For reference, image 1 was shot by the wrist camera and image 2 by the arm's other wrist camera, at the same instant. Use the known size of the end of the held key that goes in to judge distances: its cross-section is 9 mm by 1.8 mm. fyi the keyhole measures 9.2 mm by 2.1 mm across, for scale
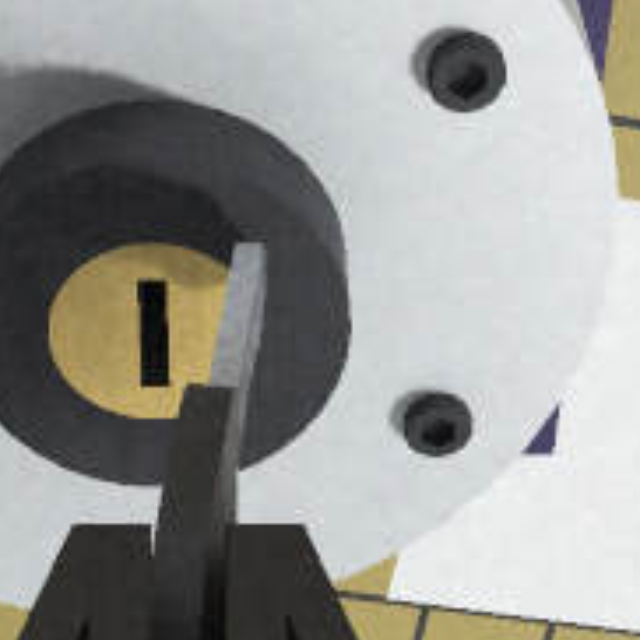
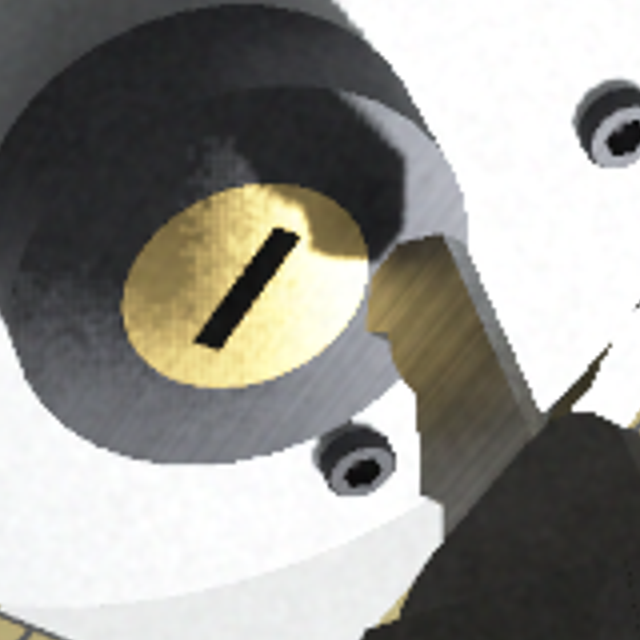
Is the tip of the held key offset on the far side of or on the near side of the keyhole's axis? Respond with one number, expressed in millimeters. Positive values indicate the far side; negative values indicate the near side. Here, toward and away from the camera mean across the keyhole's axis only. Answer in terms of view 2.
3
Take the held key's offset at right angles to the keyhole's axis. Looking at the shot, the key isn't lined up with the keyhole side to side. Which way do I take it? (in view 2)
Left
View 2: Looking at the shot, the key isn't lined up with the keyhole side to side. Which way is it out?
Right
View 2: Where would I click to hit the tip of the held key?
[396, 266]
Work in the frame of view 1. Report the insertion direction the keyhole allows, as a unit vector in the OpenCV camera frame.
[0.01, -0.70, 0.71]
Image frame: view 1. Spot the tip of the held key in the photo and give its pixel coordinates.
[252, 275]
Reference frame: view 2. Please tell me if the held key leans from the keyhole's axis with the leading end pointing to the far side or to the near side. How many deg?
far side, 6 degrees
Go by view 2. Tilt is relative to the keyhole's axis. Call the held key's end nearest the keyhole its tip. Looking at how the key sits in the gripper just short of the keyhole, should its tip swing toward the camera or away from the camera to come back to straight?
Its tip should swing 6° toward the camera.
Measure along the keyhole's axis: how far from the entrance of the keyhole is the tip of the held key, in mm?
1 mm
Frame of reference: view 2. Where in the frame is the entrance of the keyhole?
[246, 288]
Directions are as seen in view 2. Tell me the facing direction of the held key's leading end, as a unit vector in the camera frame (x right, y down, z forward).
[-0.28, -0.72, 0.64]
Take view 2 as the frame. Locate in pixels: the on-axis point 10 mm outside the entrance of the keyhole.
[299, 401]
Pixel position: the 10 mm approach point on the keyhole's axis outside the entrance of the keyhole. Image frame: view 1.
[151, 420]
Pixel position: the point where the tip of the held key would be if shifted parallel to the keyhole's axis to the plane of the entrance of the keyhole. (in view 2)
[389, 253]
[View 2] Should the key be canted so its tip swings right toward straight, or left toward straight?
Left
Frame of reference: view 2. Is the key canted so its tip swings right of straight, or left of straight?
Right
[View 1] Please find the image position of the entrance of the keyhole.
[153, 333]
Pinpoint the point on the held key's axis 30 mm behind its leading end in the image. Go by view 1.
[199, 560]
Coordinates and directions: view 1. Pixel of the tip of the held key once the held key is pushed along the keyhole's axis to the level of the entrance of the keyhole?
[252, 265]
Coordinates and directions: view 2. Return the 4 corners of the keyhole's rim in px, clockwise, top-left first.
[275, 224], [303, 235], [219, 351], [191, 341]
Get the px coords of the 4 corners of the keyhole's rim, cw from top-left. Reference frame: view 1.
[137, 279], [166, 278], [169, 386], [141, 386]
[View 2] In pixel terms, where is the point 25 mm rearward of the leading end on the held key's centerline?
[511, 543]
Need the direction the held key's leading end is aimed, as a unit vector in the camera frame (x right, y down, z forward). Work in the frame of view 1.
[0.14, -0.70, 0.70]
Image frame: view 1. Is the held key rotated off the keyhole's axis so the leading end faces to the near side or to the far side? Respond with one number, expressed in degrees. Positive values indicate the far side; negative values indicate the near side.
0
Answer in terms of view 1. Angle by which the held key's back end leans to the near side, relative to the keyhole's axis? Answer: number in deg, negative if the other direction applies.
0
